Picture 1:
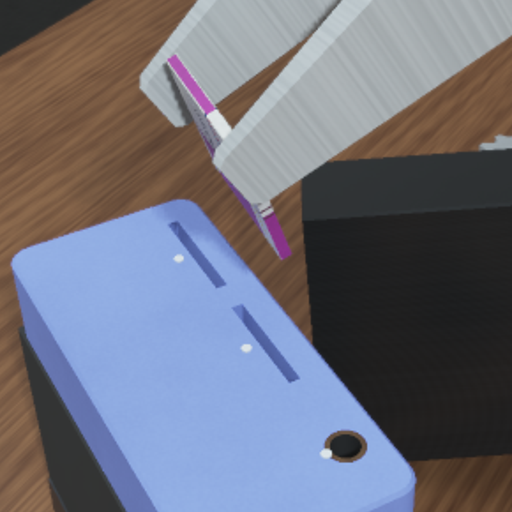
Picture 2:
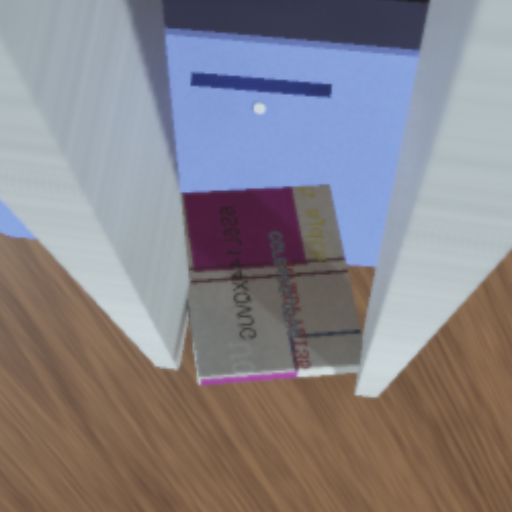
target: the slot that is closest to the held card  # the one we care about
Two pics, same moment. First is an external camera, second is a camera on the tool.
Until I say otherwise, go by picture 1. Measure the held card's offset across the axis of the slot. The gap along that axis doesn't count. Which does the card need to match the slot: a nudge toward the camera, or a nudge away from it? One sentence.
It needs a nudge away from the camera.

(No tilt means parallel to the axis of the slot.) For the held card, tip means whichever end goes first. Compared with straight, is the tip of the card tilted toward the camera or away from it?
The tip is tilted 20° away from the camera.

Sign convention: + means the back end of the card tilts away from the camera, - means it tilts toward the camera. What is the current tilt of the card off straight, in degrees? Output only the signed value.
-20

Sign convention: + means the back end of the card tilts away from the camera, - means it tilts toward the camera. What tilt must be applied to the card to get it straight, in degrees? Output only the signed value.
+20

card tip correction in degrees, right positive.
-12

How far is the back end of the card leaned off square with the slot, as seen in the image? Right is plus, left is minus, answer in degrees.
-12°

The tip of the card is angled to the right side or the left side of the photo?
It is angled to the right side.

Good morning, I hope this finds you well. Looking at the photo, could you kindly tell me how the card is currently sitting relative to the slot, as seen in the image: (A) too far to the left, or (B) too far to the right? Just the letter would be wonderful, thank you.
A
